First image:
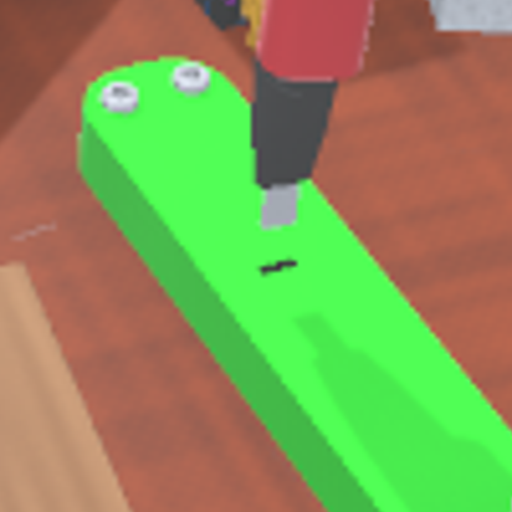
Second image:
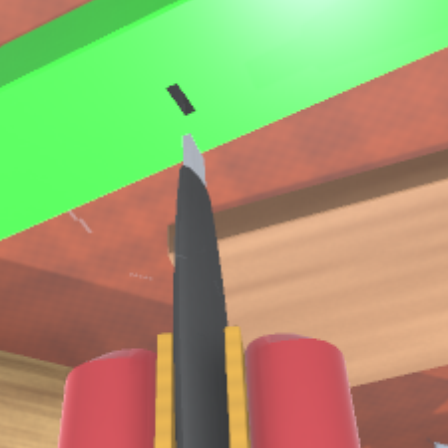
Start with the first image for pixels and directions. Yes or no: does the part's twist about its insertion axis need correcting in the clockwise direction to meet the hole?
No
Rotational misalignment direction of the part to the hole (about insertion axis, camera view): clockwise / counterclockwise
clockwise
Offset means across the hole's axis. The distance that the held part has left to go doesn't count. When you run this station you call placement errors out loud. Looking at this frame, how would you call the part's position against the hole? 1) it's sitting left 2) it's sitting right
1
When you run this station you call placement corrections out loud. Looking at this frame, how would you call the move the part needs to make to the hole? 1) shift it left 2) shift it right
2
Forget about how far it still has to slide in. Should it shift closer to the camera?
No
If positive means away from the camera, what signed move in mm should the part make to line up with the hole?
+1.1 mm
